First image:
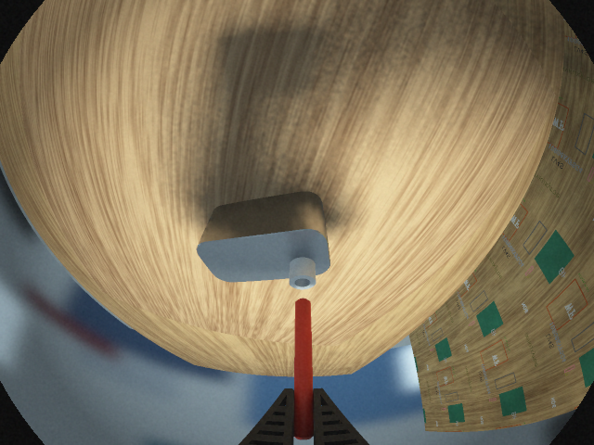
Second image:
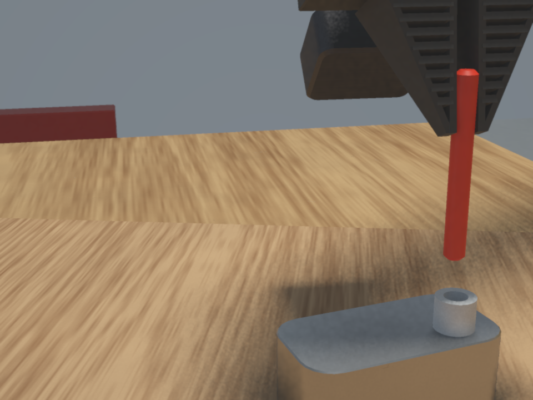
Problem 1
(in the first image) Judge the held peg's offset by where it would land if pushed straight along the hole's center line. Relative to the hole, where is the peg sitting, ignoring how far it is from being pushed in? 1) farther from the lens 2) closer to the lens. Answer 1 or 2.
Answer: 2
